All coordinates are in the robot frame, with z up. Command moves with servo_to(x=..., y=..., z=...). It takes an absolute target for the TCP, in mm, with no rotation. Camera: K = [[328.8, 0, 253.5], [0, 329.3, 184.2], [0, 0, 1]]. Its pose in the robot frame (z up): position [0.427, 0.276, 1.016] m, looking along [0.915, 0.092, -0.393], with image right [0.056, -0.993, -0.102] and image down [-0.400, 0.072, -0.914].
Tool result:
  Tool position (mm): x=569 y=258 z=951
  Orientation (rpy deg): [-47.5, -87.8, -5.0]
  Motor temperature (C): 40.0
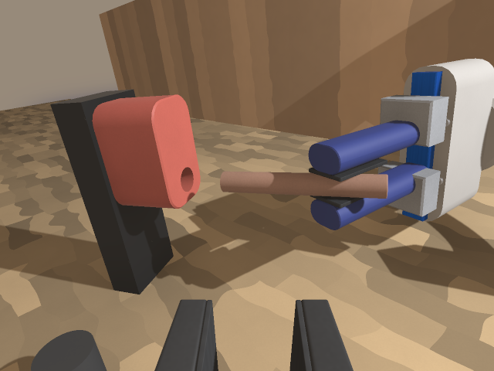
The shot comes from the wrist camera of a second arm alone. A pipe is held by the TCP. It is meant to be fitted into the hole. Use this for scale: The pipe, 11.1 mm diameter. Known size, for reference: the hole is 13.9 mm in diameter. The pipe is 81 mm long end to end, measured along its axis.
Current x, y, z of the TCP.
x=569 y=258 z=951

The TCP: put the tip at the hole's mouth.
servo_to(x=576, y=280, z=951)
